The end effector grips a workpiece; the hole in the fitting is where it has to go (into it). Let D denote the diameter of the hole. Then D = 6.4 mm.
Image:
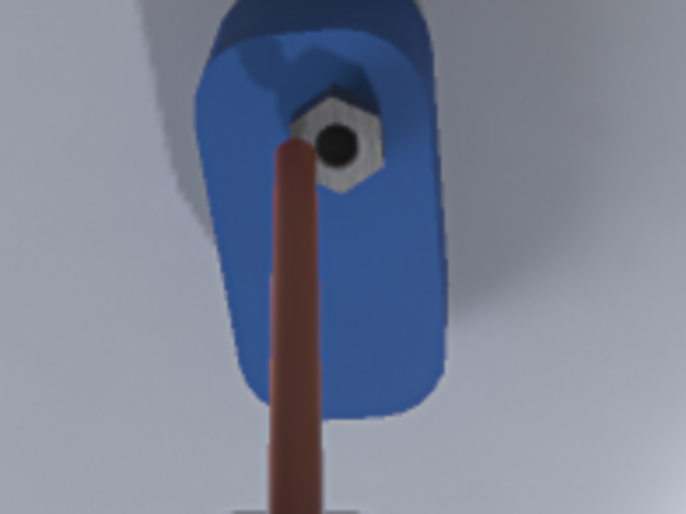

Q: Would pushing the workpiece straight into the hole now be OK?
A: Not yet. Tilt the workpiece's tail end 6 deg left and 2 deg to the near side, pivoting on its tip. Shift the workpiece 5.4 mm right and 1.4 mm to the near side. Then guide it straight in.
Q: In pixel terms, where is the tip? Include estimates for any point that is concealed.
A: (295, 157)
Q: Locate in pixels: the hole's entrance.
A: (336, 146)
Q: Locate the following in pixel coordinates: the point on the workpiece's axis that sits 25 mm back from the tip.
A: (295, 254)
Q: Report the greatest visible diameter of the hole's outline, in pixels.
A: 44
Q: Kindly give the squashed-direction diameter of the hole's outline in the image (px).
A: 41
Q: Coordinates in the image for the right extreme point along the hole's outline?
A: (358, 151)
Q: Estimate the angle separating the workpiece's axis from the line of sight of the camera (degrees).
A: 29
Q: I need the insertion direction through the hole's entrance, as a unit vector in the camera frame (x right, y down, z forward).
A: [0.10, -0.67, 0.73]
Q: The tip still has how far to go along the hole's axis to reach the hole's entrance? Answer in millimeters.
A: 3.3 mm
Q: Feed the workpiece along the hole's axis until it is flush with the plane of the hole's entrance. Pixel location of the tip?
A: (298, 147)
